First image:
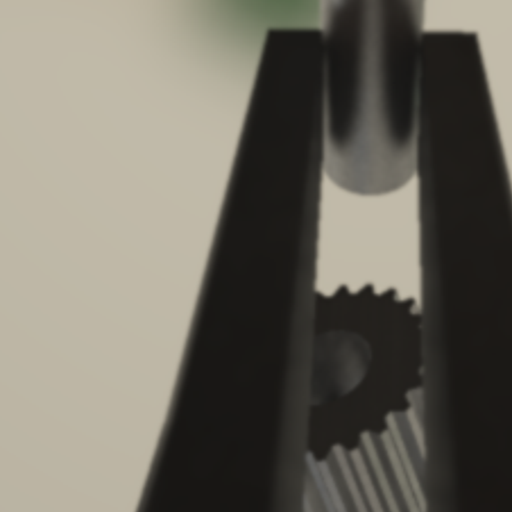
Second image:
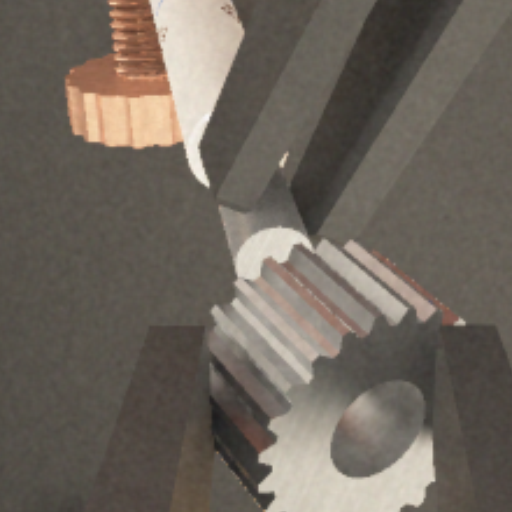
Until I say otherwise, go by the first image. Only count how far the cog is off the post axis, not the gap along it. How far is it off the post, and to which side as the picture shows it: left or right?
5.0 mm to the left
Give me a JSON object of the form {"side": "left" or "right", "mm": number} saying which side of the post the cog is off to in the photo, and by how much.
{"side": "left", "mm": 5.0}
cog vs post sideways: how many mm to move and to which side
5.0 mm, right
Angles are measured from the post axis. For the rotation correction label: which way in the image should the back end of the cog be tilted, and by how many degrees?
Left, 17.2°
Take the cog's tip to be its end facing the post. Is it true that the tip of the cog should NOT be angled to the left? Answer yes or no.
yes
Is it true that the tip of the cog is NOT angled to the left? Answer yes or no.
no
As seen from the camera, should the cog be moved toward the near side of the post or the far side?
far
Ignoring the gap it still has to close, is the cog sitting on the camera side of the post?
Yes
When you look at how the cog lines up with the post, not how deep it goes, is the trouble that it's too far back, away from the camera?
No
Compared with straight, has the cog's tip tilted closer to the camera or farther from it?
Farther from the camera.
